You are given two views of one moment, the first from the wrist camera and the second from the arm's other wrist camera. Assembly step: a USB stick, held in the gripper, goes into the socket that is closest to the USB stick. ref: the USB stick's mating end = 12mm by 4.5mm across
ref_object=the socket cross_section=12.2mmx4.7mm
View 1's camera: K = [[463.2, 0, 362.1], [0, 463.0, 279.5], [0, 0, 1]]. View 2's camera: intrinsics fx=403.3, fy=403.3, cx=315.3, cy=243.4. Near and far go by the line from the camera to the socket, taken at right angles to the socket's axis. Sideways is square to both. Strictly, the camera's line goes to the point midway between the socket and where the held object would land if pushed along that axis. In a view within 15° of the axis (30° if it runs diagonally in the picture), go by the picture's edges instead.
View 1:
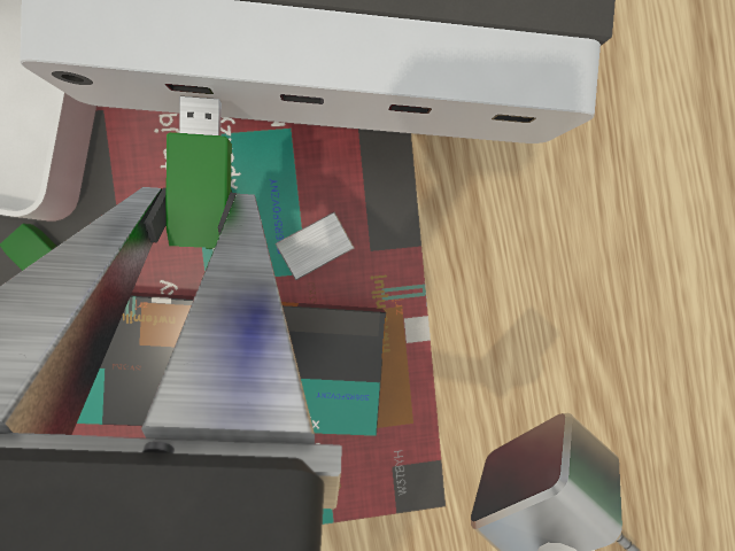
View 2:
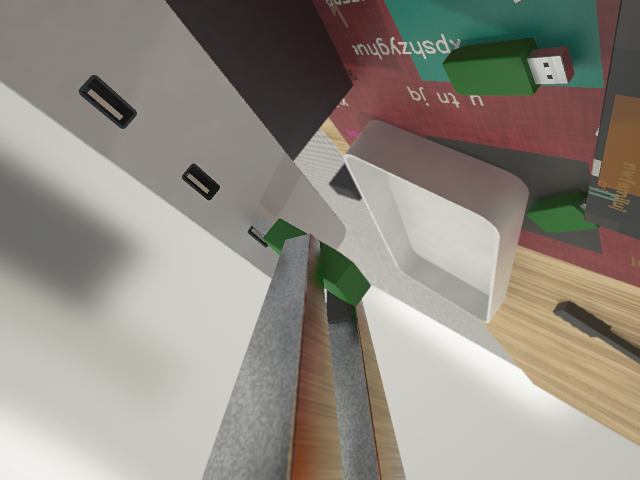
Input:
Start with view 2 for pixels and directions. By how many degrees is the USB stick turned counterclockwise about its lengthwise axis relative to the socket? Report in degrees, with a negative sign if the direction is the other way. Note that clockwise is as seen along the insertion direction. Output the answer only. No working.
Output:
-3
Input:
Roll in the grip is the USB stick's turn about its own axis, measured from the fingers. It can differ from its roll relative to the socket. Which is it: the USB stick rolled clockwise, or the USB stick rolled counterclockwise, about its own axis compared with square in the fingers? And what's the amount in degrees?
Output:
4° clockwise
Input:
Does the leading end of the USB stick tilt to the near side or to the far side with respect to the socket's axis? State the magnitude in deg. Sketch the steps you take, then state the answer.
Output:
Leading end at (263, 229)
30 mm back along its center line: (316, 261)
If it were straight, that would be at (316, 264)
The difference has a component of 1.2 px to the near side
At about 1.81 px/mm, that's 1.2 / 1.81 = 0.7 mm
Its back end leans asin(0.7 / 30) = 1° that way, so its leading end points to the far side
=> 1° to the far side
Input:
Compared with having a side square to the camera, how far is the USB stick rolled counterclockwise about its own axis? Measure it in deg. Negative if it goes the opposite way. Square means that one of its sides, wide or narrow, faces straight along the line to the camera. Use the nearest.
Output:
-10
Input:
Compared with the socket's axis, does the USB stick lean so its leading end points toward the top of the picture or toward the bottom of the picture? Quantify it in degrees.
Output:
1° down
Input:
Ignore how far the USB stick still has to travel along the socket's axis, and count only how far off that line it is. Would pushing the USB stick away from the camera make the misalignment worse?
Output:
No
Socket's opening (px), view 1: (189, 89)
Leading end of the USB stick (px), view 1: (201, 99)
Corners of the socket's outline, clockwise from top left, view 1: (167, 84), (207, 88), (211, 93), (172, 89)
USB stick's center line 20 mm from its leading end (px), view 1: (200, 162)
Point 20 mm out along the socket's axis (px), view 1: (186, 153)
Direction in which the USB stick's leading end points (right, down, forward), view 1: [0.04, -1.00, -0.07]
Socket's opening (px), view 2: (261, 234)
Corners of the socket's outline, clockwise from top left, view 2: (256, 221), (273, 236), (266, 246), (248, 231)
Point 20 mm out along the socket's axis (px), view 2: (294, 256)
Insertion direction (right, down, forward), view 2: [-0.67, -0.41, 0.62]
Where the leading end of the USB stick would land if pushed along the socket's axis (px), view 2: (260, 226)
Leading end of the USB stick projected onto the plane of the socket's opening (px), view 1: (201, 92)
